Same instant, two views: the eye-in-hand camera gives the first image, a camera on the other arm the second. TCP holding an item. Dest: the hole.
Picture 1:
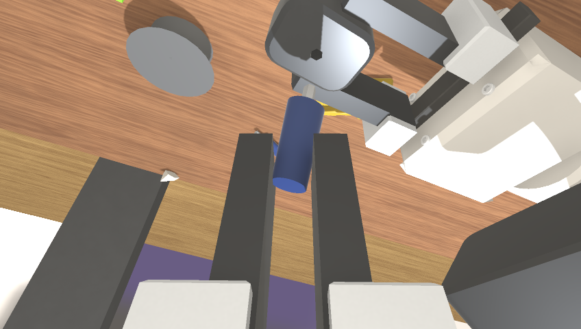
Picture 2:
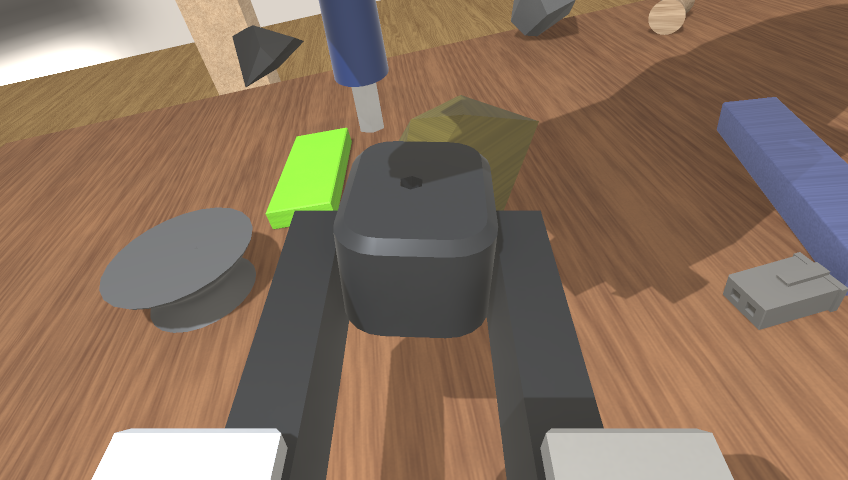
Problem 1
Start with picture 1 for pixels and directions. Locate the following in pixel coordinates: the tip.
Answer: [309, 88]
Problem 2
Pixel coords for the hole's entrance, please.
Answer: [316, 54]
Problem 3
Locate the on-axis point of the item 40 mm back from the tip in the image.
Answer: [289, 180]
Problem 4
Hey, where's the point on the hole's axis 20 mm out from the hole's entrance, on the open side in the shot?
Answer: [313, 87]
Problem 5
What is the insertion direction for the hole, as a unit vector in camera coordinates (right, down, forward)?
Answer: [0.10, -0.76, 0.65]
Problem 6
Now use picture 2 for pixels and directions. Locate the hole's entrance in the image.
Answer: [411, 182]
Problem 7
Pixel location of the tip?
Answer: [372, 127]
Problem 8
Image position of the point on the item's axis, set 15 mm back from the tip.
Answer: [354, 35]
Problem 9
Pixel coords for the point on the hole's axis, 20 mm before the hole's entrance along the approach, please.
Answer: [409, 77]
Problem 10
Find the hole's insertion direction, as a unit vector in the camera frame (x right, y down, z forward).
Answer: [0.00, 0.78, 0.63]
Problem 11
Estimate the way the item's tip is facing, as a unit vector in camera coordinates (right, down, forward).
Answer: [0.12, 0.79, 0.60]
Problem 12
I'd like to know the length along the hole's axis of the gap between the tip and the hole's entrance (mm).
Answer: 12.0 mm
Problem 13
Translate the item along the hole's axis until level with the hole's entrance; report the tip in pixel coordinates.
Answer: [376, 187]
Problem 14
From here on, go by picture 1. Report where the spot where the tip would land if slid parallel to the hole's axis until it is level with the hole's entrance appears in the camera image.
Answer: [311, 69]
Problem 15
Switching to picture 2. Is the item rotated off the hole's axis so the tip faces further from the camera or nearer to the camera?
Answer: Nearer
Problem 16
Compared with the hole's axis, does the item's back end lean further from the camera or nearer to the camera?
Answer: Further
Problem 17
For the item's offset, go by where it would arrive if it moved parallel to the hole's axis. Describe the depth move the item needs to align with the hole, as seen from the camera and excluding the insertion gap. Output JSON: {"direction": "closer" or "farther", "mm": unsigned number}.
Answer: {"direction": "farther", "mm": 1.1}
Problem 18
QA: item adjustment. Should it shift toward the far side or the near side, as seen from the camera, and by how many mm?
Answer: Far side, 1.1 mm
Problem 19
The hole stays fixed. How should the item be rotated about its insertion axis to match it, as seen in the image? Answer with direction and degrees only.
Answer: clockwise 10.5 degrees
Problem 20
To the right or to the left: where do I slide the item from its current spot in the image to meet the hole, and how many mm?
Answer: To the right, 6.5 mm
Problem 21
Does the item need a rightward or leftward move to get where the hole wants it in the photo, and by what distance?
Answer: Rightward, 6.5 mm
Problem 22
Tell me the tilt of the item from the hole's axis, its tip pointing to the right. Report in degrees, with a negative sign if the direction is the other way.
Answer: 6.8
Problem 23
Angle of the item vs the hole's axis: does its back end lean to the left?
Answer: Yes
